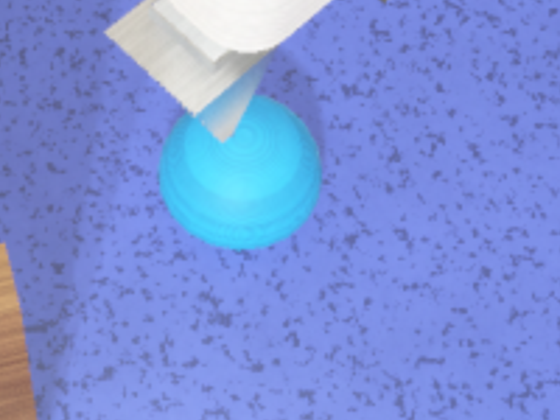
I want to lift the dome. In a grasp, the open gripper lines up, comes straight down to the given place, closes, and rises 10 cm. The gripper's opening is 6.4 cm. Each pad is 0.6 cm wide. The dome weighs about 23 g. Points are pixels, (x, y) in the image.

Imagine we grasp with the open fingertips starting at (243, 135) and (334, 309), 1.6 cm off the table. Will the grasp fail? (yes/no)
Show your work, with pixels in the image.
Way in: a finger hits the dome at (239, 123).
Answer: yes
